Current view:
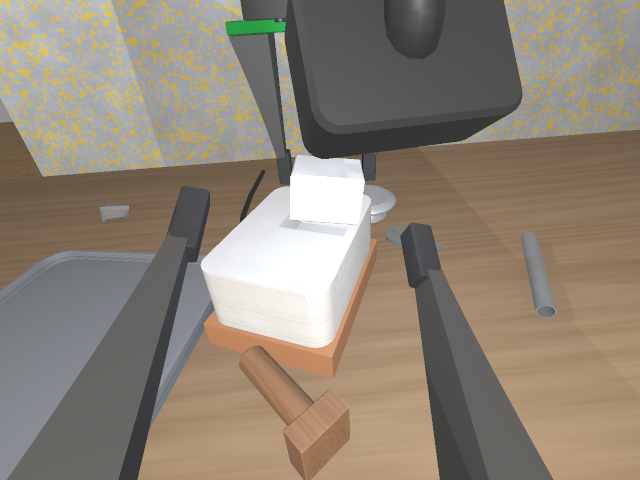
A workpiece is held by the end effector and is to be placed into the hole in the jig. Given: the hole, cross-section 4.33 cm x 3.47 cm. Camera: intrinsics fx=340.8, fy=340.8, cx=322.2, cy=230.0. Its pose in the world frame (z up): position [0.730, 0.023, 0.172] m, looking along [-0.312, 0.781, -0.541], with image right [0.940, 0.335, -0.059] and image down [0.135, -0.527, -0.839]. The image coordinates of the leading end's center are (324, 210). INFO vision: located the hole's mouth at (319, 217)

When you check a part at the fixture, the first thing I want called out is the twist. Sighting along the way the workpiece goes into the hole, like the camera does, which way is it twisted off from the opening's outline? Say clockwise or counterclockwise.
counterclockwise

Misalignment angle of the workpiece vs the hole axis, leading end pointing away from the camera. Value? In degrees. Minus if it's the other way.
-1

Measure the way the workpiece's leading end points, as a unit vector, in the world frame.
[-0.12, -0.06, -0.99]

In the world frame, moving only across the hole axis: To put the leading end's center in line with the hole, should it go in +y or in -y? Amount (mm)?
-y, 4.9 mm

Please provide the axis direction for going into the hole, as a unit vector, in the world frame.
[0.00, 0.00, -1.00]

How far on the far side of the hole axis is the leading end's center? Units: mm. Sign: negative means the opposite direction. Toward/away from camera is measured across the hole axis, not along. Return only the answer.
3.8

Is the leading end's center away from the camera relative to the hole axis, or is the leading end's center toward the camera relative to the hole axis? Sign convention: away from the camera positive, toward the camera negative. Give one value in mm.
3.8

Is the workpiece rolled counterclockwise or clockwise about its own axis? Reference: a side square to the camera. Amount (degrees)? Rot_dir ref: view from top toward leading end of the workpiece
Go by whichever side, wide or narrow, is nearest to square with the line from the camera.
counterclockwise, 1°

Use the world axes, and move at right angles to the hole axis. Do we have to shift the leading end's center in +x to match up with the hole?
no

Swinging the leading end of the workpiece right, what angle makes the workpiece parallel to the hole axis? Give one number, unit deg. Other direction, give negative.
8

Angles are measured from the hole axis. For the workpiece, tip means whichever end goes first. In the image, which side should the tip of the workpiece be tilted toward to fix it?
Right
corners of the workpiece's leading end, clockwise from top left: (295, 196), (354, 201), (356, 224), (291, 220)
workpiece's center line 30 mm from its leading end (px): (328, 166)
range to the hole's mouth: 22.3 cm
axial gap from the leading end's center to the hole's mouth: 3.1 mm
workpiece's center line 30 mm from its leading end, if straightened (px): (321, 167)
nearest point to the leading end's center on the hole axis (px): (319, 213)
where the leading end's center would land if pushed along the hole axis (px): (324, 214)
